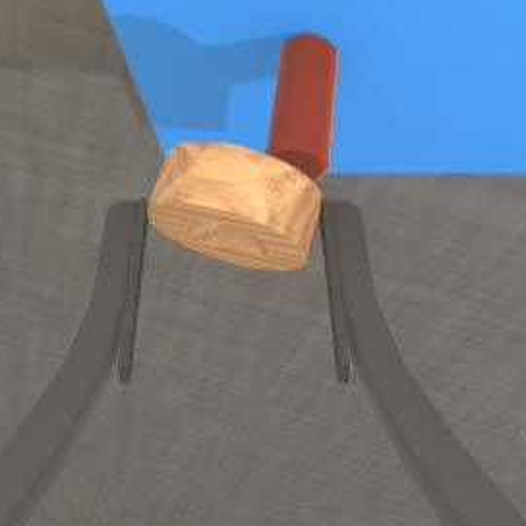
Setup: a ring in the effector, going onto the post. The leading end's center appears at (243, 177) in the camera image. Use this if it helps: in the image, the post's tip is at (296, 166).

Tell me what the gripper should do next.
Tilt the ring's tail end 8 degrees right and 14 degrees to the near side, pivoting on its leading end. Shift the ring 7.5 mm right. Then guide it straight on.
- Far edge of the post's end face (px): (293, 181)
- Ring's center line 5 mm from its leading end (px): (234, 208)
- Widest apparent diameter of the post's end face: 54 px
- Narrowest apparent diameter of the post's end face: 32 px
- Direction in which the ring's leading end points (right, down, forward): [0.28, -0.83, 0.48]
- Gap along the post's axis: 3.9 mm
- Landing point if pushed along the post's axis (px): (247, 156)
